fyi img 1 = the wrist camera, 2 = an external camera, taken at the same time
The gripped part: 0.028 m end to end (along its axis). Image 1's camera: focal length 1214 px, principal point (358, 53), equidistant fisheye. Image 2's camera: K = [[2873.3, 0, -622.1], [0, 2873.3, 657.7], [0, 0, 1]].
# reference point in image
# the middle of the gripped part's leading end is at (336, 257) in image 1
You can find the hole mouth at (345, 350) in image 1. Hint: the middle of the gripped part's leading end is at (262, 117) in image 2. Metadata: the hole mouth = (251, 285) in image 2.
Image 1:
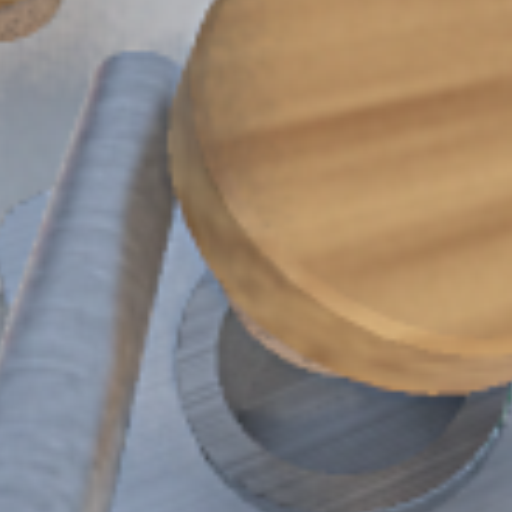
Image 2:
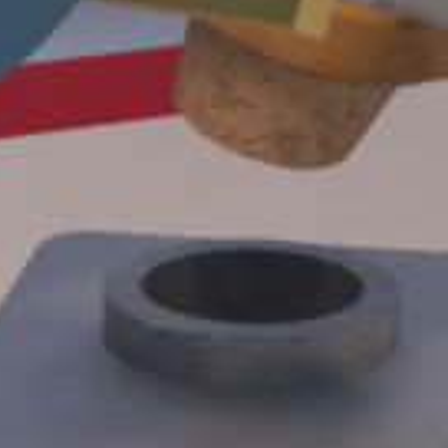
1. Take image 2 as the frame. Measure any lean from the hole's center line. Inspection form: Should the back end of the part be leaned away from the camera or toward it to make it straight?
The back end should be leaned 11° away from the camera.
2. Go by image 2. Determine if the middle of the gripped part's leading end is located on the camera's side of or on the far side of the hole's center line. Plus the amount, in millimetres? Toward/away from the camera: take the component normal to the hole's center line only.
0 mm
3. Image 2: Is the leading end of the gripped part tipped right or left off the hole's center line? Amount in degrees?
Left, 18°
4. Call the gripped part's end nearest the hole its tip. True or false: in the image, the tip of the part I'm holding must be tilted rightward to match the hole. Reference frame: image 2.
True
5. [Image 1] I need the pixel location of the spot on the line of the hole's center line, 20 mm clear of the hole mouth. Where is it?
(338, 278)
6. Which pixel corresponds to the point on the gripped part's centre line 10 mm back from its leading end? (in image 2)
(290, 54)
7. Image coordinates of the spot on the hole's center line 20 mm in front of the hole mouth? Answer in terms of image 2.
(260, 149)
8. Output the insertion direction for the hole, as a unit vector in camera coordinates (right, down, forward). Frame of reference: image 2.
[0.08, 0.89, 0.45]
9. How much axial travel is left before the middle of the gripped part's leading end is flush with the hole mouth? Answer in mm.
25 mm
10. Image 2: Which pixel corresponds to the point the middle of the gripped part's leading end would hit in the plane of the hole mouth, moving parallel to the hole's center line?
(251, 285)
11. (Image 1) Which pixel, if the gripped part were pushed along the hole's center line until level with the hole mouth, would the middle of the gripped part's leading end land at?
(345, 350)
